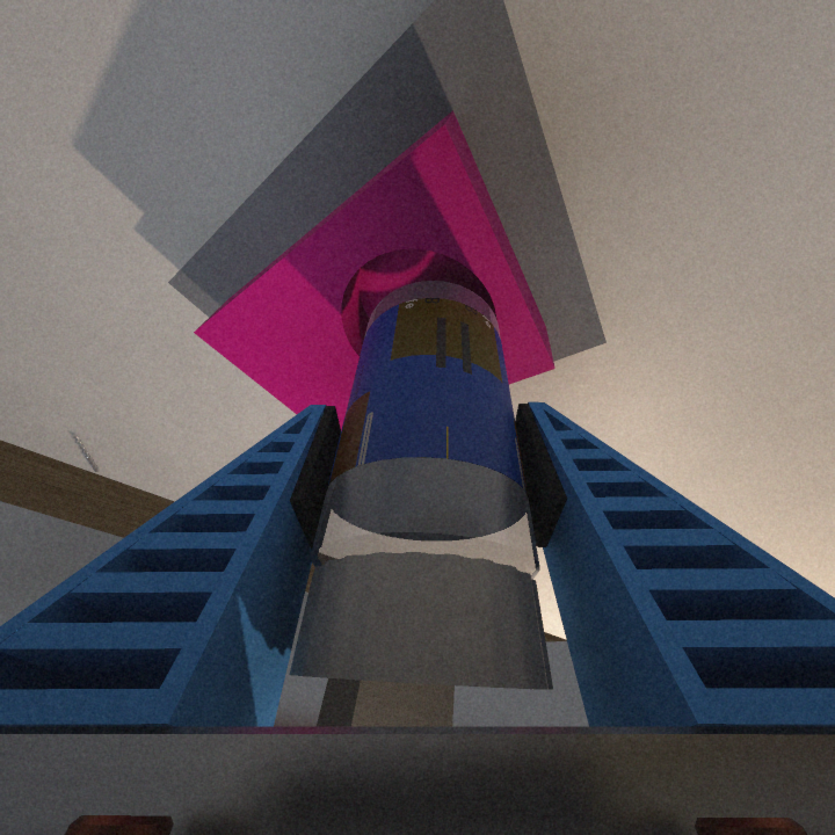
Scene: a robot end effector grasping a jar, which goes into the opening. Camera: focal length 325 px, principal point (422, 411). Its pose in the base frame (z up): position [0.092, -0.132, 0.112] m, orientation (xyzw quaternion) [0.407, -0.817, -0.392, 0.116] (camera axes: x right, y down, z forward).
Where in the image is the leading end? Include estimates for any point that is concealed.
(432, 337)

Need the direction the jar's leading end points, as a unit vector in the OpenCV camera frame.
[0.04, -0.77, 0.63]

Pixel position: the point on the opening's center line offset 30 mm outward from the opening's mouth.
(398, 406)

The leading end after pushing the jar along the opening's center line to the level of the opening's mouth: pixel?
(433, 334)

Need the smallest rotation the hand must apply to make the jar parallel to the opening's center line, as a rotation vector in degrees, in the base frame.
[-2, 5, 0]

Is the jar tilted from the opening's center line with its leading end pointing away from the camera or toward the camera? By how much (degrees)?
toward, 2 degrees

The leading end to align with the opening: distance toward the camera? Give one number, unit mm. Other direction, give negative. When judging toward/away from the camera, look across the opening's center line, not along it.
0

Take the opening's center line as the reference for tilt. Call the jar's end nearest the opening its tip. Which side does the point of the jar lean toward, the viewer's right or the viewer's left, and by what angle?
The viewer's left, 5°

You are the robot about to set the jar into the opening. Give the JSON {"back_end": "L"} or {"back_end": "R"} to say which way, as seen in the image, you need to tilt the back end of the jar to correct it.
{"back_end": "L"}

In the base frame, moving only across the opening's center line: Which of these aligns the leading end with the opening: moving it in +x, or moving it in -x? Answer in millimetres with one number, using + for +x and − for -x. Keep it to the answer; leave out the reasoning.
+4

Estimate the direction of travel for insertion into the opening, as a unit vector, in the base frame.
[0.00, 0.00, -1.00]
